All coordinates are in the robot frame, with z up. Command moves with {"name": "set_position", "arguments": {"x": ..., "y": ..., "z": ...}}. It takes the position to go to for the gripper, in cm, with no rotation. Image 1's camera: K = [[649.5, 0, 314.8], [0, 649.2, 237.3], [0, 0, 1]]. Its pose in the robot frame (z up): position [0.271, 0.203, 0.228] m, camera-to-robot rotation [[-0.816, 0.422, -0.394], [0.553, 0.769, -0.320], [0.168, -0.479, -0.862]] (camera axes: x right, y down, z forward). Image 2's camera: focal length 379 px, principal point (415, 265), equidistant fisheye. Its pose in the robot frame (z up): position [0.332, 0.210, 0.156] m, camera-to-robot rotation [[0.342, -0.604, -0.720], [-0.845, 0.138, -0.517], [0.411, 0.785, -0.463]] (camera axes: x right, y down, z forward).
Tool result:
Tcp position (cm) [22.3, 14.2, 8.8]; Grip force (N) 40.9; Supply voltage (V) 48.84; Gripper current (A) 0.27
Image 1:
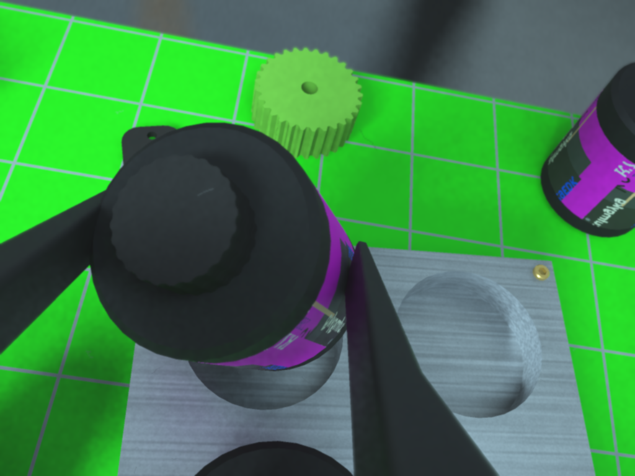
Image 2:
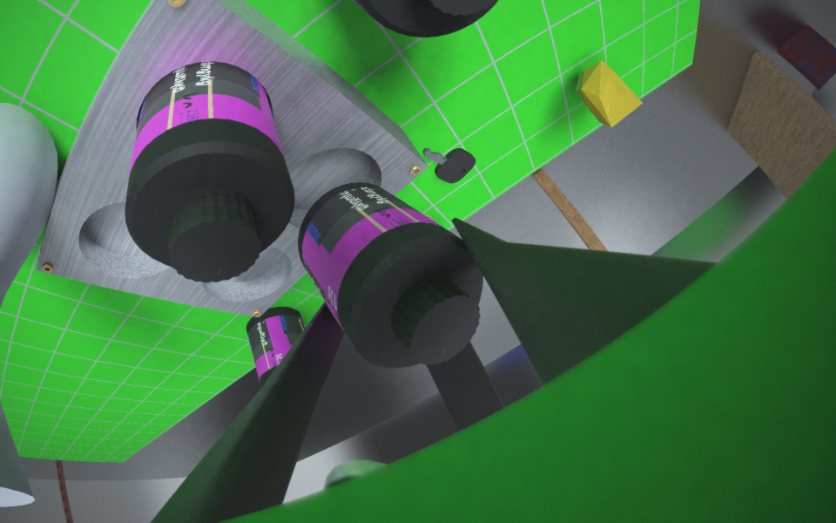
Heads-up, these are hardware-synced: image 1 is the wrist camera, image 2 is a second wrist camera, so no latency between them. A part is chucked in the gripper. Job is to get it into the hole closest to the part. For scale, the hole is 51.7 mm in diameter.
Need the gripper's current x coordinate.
22.3
